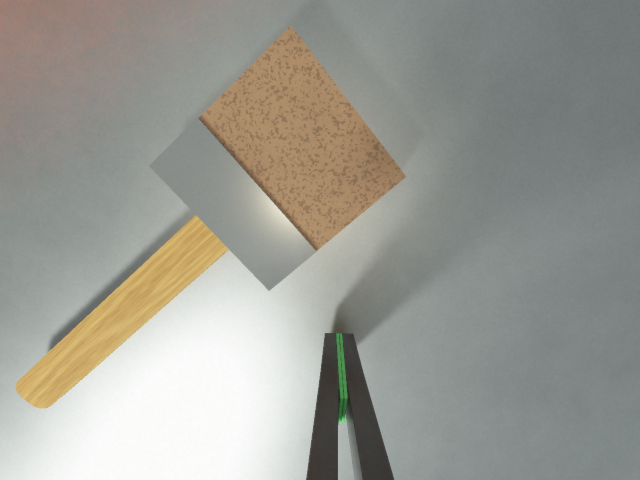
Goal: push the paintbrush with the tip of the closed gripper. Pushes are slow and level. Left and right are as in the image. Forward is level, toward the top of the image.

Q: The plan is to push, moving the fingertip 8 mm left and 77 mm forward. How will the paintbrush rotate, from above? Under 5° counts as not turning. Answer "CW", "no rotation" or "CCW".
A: CCW

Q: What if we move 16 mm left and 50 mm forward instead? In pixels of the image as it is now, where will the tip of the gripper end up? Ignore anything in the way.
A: (301, 242)

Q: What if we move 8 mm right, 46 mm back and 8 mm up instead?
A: (355, 442)
